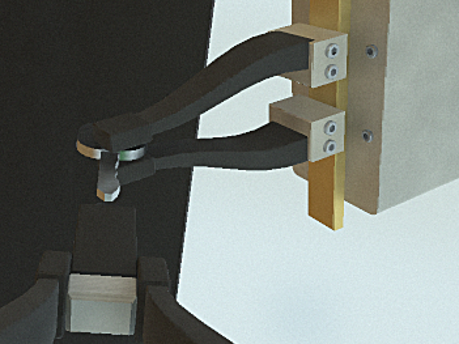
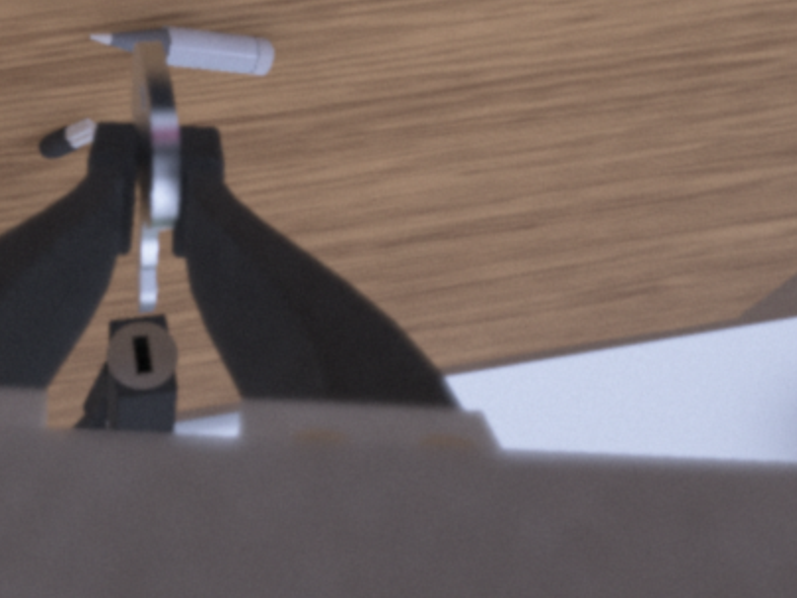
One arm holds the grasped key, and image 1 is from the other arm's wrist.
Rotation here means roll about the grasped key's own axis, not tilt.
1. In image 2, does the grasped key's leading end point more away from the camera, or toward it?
away
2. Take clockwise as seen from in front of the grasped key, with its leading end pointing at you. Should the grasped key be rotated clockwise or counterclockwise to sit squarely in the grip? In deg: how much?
counterclockwise, 10°
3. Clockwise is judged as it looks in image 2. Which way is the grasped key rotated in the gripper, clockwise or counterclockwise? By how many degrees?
counterclockwise, 10°
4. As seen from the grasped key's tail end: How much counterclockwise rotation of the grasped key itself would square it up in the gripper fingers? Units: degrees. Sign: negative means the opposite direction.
-10
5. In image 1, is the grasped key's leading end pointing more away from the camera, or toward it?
toward
